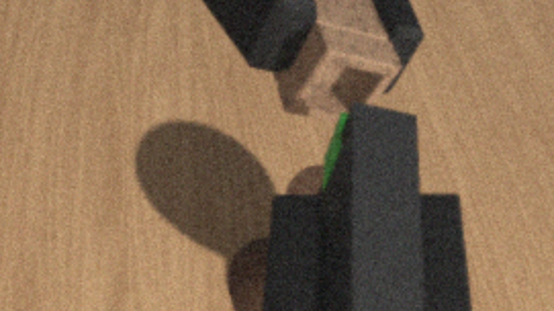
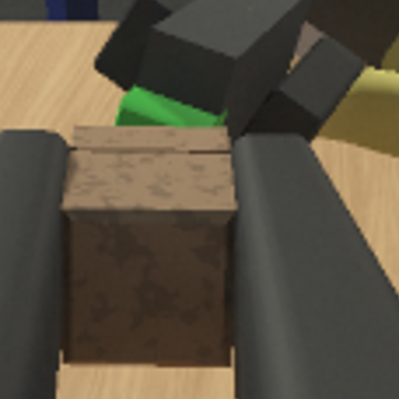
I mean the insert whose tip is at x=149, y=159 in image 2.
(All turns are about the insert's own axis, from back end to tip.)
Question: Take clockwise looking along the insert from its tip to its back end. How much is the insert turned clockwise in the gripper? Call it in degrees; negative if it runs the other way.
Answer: -17.0

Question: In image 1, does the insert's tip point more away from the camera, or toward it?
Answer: Away

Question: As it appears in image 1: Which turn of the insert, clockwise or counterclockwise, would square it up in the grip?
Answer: Counterclockwise
